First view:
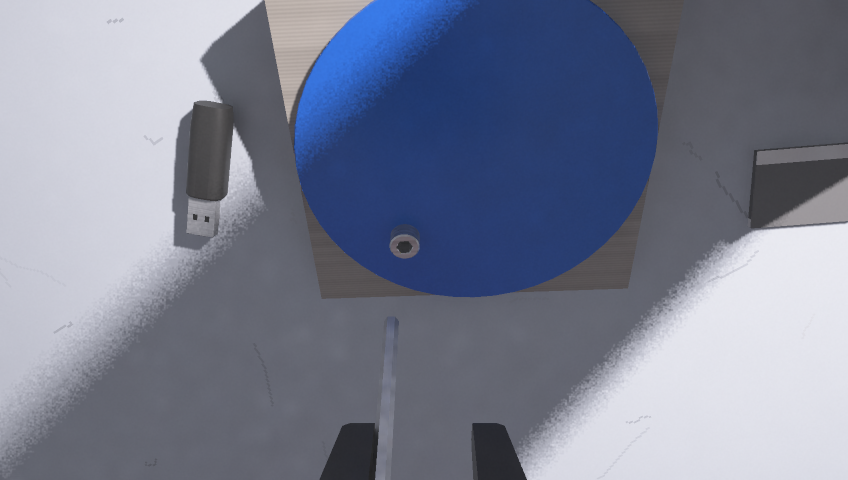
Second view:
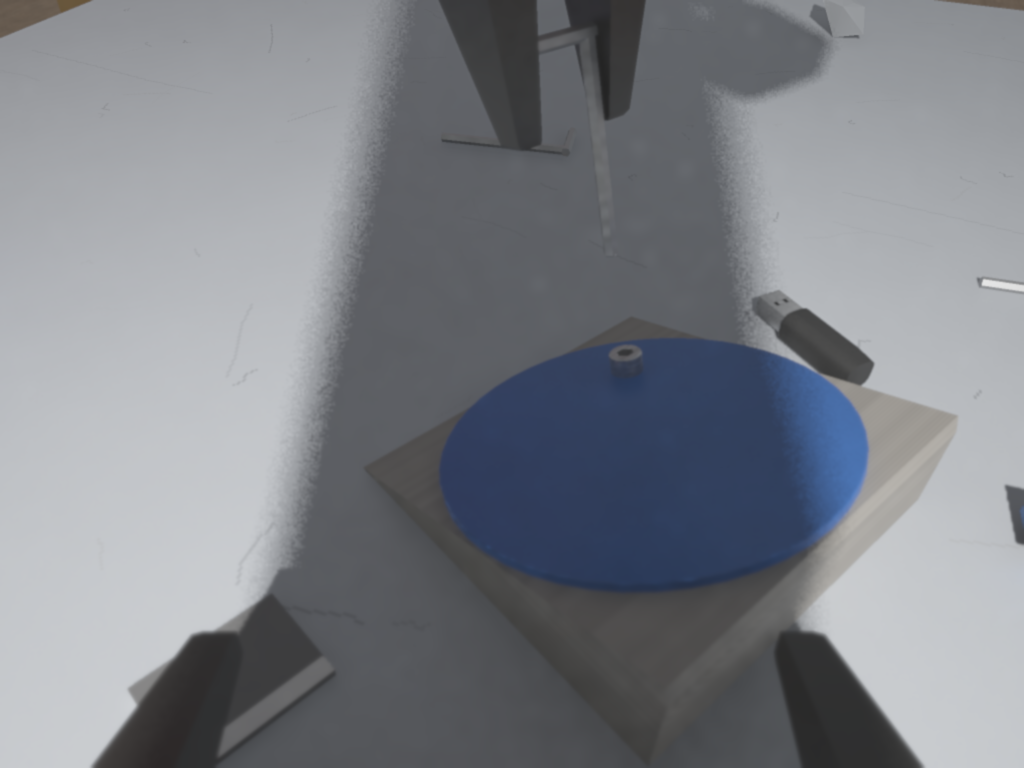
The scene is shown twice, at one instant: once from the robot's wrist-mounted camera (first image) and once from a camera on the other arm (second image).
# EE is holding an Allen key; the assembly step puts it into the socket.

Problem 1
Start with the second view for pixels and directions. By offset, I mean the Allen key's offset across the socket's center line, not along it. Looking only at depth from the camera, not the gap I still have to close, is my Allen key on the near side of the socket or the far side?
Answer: It's on the far side.
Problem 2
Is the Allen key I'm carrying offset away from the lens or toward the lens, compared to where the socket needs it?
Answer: It's offset away from the lens.
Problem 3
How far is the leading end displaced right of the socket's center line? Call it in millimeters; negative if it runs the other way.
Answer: -0.8
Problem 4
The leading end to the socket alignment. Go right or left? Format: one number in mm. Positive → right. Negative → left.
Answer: 0.8
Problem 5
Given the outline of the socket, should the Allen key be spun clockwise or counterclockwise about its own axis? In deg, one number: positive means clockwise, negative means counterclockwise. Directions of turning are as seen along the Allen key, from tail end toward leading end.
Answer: -3
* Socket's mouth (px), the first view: (404, 247)
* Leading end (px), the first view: (391, 320)
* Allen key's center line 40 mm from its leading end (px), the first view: (382, 455)
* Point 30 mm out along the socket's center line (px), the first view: (401, 318)
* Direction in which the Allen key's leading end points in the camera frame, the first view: [0.00, -0.58, 0.82]
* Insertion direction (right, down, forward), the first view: [0.00, -0.58, 0.82]
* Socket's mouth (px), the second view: (625, 351)
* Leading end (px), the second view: (611, 254)
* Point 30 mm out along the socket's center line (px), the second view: (613, 246)
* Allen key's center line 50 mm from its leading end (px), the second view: (588, 48)
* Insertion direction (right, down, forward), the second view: [0.17, 0.86, 0.49]
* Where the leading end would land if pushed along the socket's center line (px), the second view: (621, 343)
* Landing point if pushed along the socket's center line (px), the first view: (395, 259)
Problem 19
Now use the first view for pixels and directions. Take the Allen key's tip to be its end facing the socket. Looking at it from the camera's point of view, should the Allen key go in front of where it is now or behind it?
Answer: front
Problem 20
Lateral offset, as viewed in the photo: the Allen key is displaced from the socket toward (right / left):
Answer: Left
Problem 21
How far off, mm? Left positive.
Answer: 2.4 mm
